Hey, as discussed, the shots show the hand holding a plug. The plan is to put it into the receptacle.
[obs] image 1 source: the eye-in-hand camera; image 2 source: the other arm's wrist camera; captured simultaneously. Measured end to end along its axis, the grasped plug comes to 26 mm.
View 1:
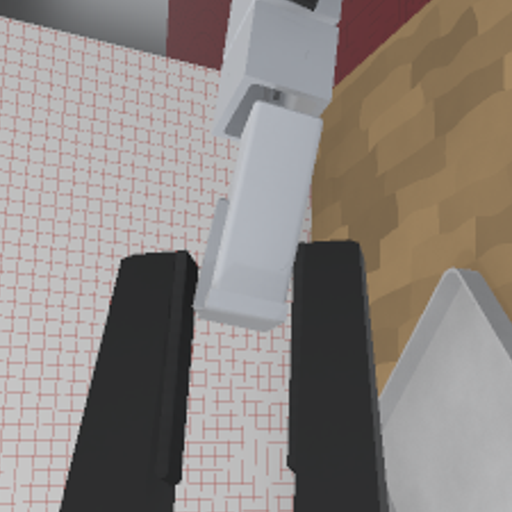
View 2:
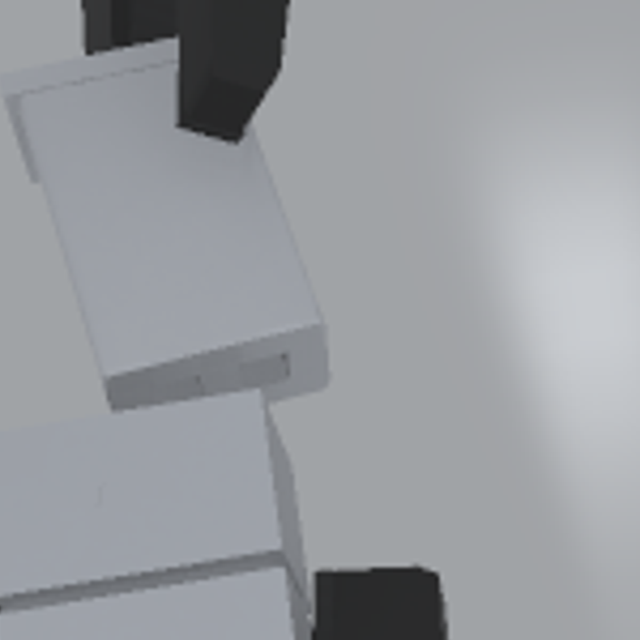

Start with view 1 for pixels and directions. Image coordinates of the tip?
(281, 126)

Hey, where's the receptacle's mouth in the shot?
(268, 118)

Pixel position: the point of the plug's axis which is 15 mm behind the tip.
(256, 237)

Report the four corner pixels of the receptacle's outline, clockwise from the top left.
(251, 82), (318, 102), (283, 150), (222, 133)

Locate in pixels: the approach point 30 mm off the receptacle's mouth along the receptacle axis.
(240, 330)

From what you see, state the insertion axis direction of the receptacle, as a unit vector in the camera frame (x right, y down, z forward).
[0.05, -0.95, 0.32]

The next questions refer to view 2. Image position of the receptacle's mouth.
(144, 451)

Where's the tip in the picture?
(221, 383)

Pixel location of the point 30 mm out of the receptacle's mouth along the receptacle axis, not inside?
(104, 81)

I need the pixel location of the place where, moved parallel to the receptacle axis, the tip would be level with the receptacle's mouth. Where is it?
(228, 434)

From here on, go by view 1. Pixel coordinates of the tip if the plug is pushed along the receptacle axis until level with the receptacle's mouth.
(284, 100)

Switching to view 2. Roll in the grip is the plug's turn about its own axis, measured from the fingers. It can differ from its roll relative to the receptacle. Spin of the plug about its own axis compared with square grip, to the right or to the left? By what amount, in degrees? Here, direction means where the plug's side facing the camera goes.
22° left

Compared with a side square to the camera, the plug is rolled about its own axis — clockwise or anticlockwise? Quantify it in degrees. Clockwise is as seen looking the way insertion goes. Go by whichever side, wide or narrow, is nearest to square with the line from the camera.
4° anticlockwise

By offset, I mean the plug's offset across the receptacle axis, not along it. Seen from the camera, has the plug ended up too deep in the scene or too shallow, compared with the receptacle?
Too shallow

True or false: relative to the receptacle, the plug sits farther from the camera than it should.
False

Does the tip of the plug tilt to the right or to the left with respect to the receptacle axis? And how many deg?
9° right

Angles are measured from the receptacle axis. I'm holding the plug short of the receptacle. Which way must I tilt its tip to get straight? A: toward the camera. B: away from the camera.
B

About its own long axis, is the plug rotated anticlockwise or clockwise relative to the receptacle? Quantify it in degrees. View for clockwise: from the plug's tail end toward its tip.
7° anticlockwise

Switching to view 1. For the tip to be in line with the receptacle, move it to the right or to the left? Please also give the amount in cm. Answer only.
0.17 cm left
